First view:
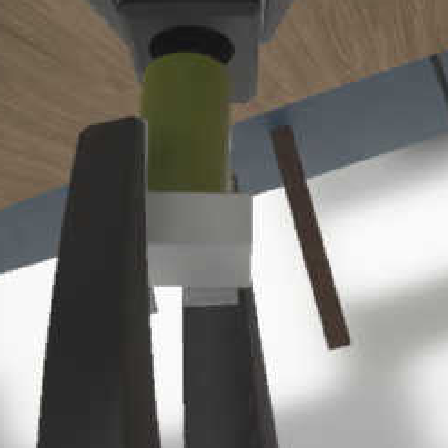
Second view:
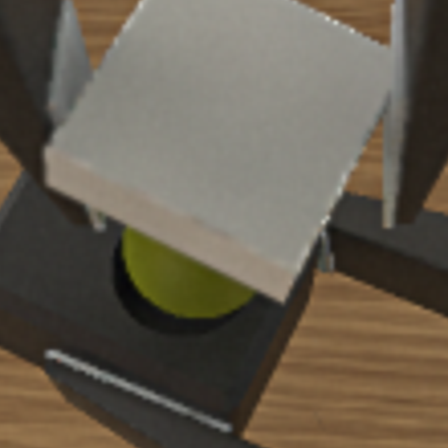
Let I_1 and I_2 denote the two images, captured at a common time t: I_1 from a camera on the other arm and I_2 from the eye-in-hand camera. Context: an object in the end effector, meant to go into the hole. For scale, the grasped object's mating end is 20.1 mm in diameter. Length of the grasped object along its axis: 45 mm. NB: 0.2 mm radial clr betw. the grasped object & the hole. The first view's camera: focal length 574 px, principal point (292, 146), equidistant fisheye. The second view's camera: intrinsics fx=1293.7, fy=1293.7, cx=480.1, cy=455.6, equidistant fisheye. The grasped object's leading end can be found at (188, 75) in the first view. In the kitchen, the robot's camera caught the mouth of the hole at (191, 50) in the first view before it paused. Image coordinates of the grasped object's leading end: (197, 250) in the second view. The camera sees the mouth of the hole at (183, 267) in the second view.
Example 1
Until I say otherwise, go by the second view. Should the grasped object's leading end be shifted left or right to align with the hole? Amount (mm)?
Left, 2.0 mm
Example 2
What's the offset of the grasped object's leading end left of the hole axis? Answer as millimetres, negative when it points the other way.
-2.0
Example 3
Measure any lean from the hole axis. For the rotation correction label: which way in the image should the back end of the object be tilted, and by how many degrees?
Left, 5°
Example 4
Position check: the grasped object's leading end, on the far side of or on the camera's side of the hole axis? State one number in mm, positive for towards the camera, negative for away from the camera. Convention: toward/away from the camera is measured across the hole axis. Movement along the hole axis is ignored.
+0.7
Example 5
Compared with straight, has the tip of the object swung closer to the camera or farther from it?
farther
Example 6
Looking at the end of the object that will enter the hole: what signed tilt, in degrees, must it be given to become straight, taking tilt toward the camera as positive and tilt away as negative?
2°
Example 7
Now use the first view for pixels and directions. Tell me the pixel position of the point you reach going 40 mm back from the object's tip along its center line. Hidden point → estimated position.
(178, 244)
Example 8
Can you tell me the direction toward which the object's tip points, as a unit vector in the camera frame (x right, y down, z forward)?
[-0.04, -0.88, 0.48]
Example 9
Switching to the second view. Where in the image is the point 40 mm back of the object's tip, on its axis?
(229, 118)
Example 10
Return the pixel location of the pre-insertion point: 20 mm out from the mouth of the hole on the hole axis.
(181, 210)
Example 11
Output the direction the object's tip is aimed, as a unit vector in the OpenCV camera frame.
[-0.29, 0.20, 0.94]
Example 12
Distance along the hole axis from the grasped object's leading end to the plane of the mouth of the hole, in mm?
8.0 mm
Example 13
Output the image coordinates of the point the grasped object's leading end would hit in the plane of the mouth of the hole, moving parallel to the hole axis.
(198, 272)
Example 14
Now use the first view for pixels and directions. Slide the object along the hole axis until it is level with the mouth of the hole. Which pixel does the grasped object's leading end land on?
(189, 45)
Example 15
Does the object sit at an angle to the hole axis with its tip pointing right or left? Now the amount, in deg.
Right, 2°
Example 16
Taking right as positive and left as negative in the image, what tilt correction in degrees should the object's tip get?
-2°
